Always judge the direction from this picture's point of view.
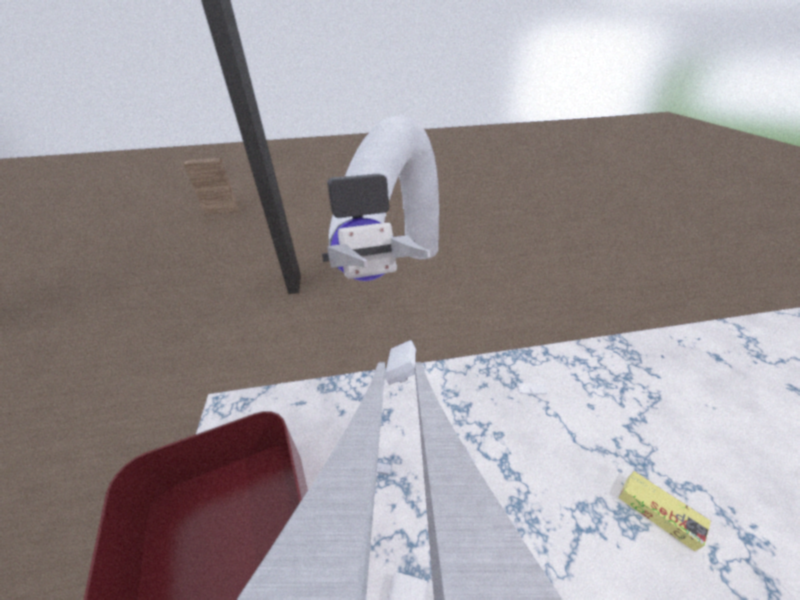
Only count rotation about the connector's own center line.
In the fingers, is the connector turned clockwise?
no

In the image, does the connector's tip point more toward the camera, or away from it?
away

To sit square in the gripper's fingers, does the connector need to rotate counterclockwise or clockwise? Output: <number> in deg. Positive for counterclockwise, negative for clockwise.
-26
